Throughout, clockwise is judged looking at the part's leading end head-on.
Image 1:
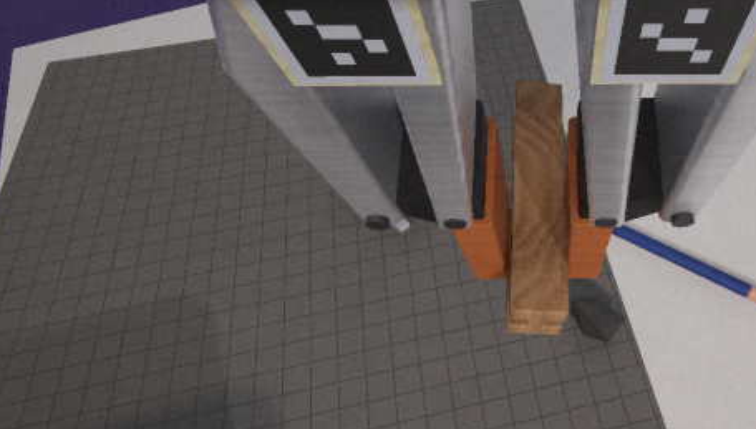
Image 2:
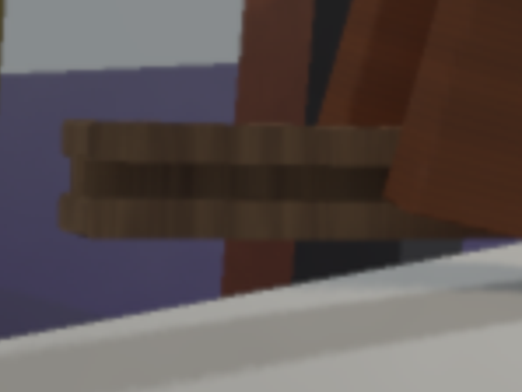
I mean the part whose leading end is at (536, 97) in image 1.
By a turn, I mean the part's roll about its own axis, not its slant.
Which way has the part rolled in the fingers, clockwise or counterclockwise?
Counterclockwise
